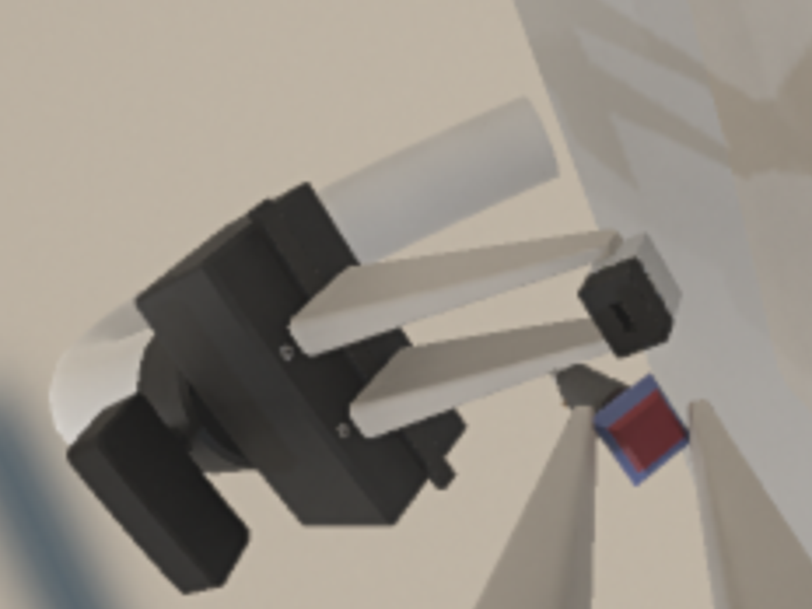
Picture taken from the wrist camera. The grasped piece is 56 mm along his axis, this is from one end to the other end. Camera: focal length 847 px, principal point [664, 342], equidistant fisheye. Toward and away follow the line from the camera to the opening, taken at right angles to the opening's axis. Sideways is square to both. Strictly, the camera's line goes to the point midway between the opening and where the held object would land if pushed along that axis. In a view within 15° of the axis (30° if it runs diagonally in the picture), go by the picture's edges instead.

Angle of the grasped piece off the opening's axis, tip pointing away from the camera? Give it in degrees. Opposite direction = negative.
36
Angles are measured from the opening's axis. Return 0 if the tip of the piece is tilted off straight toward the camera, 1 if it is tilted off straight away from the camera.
1
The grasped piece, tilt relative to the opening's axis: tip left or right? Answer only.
Left
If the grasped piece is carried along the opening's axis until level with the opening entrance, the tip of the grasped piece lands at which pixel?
[565, 372]
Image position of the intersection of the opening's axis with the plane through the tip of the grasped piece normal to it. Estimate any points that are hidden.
[618, 328]
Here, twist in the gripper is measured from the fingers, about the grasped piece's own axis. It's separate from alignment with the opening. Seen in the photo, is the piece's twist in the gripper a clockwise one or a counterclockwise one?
It's a counterclockwise twist.
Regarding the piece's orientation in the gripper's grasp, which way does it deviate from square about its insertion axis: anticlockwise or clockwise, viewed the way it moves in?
Anticlockwise
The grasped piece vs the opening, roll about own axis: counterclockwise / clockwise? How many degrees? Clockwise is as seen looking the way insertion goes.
Hard to tell from this view: probably between 9° clockwise and 21° counterclockwise. I'd look again from closer, or from another side.
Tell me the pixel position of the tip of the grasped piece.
[560, 383]
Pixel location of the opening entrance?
[622, 317]
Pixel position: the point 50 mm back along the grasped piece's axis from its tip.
[639, 428]
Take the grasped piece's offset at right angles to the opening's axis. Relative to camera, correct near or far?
Near
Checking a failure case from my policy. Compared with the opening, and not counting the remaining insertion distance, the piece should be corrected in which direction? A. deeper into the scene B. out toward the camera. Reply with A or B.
B
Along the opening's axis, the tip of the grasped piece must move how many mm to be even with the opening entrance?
5 mm
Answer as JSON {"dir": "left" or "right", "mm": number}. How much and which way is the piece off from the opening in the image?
{"dir": "left", "mm": 8}
